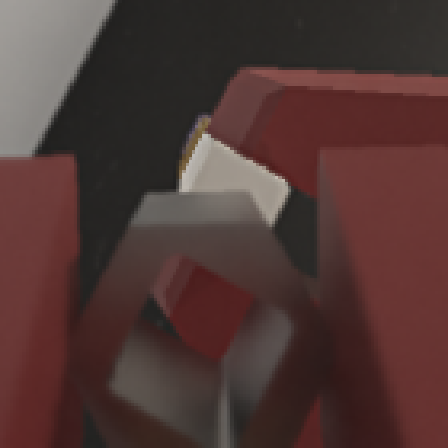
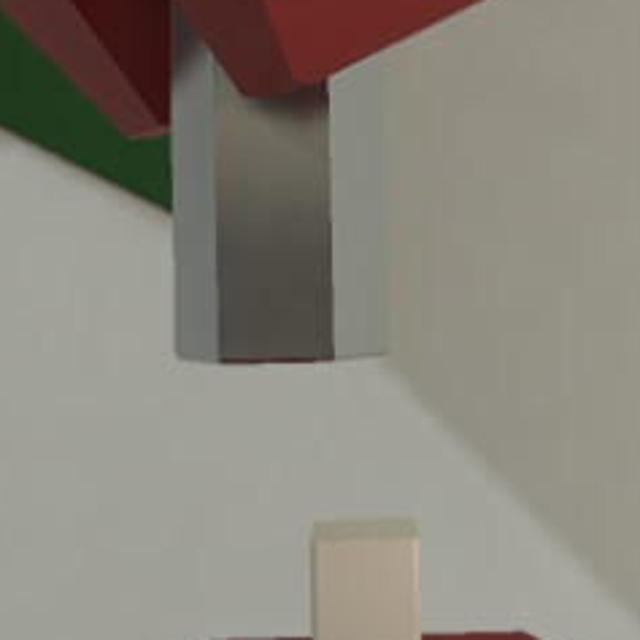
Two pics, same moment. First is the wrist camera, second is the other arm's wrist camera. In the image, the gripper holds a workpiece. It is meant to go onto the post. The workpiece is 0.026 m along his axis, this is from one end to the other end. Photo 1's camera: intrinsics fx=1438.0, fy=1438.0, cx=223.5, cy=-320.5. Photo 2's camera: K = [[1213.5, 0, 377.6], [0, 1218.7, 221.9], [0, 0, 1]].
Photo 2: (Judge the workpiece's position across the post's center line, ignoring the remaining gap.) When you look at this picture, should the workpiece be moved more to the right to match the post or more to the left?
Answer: right
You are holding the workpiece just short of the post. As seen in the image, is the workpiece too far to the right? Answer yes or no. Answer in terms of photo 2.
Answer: No
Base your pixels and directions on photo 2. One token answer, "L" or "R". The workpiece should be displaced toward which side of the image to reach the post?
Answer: R
